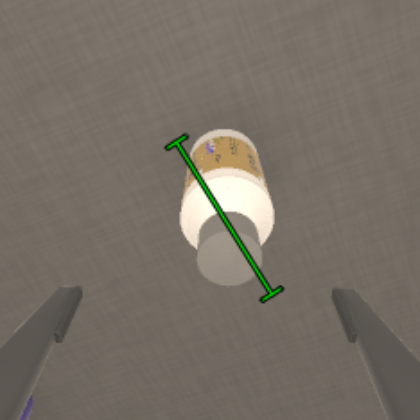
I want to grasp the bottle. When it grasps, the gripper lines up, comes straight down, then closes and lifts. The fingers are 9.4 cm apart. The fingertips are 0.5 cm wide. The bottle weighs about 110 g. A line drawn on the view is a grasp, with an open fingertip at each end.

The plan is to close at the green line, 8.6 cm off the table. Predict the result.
It's held firmly, and lifts cleanly.
